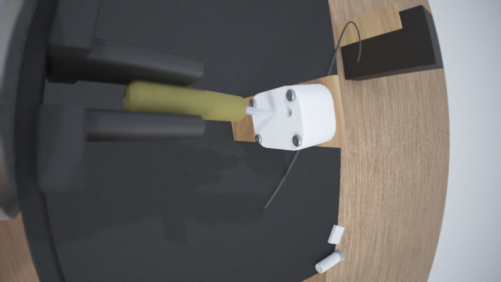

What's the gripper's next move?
Swing the grasped object's tail end 10° down in the image and 21° farther from the camera, pivoting on its tip. Shift the grasped object 12 mm closer to the camera. Then slide it straight in.
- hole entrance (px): (288, 111)
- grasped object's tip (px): (274, 114)
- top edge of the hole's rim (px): (287, 105)
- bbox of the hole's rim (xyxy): [284, 105, 291, 117]
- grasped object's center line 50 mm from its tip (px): (199, 104)
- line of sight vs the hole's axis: 52°
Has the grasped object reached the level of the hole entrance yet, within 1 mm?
yes
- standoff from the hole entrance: 0 mm
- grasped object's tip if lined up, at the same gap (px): (287, 111)
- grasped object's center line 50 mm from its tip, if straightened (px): (183, 129)
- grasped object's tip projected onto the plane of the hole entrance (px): (275, 114)
